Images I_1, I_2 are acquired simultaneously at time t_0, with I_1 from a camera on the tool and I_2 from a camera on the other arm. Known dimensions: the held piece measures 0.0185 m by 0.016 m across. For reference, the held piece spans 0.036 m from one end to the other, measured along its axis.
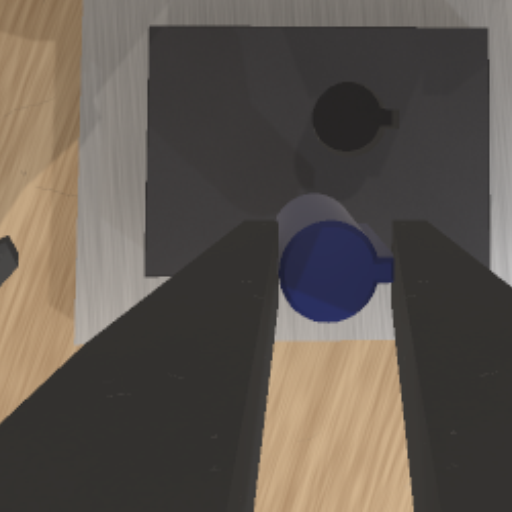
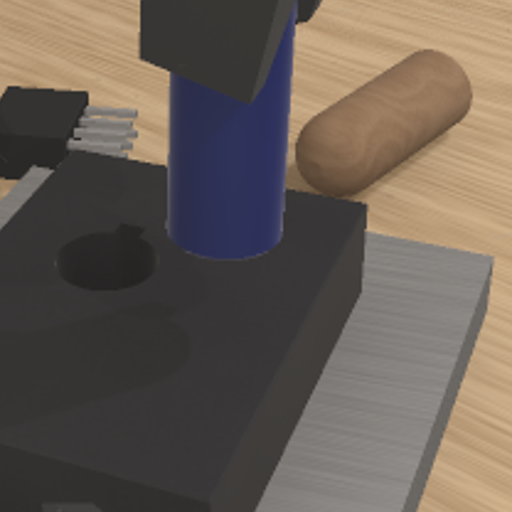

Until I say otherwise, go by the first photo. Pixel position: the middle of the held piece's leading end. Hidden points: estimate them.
(312, 234)

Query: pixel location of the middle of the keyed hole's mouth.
(349, 119)

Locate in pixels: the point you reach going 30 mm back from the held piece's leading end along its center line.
(326, 264)

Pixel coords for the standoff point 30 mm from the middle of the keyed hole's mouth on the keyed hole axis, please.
(356, 125)

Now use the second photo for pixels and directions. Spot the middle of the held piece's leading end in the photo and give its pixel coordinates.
(224, 235)

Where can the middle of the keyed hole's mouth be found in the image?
(106, 260)

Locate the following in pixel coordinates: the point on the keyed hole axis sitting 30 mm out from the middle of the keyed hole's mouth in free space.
(98, 87)

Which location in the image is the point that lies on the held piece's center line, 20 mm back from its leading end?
(229, 103)

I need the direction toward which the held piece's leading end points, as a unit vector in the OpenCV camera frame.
[0.02, 0.88, 0.47]

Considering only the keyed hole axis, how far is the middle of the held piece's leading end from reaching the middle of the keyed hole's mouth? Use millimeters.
14.5 mm

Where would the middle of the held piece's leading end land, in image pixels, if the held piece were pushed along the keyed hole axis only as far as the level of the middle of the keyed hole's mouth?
(223, 319)

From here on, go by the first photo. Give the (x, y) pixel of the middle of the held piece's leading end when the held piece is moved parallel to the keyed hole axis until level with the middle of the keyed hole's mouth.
(312, 222)

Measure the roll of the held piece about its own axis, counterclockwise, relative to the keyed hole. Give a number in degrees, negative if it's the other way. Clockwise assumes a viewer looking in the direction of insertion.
0

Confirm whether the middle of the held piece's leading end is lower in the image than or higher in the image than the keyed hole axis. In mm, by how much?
lower, 21.9 mm

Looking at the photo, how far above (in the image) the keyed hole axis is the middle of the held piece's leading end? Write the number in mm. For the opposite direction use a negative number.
-21.9

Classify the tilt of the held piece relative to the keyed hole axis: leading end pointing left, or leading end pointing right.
left

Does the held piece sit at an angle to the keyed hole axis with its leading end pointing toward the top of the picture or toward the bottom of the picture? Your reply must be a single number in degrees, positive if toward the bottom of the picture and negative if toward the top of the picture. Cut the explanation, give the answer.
0

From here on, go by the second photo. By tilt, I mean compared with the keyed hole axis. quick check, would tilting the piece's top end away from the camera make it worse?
yes
